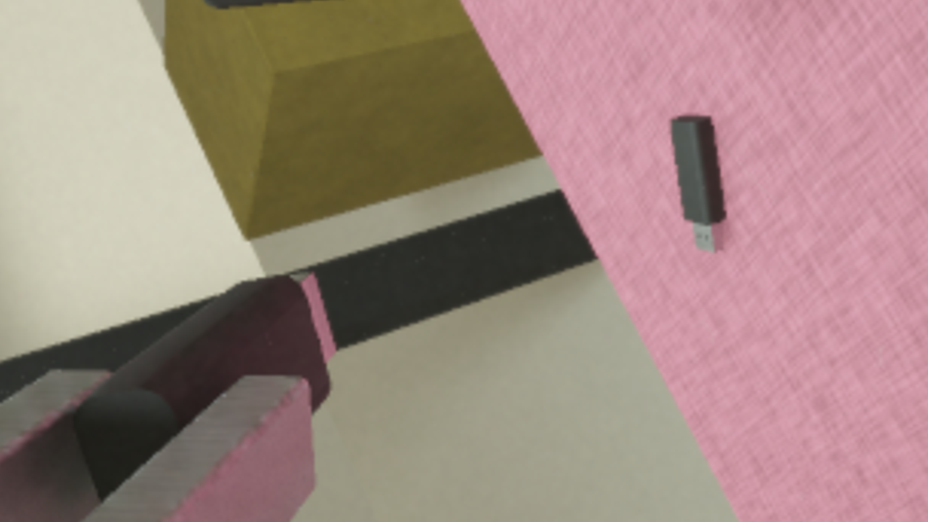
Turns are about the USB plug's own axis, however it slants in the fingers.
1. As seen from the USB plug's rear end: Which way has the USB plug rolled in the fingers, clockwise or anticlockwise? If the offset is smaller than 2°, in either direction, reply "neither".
Anticlockwise
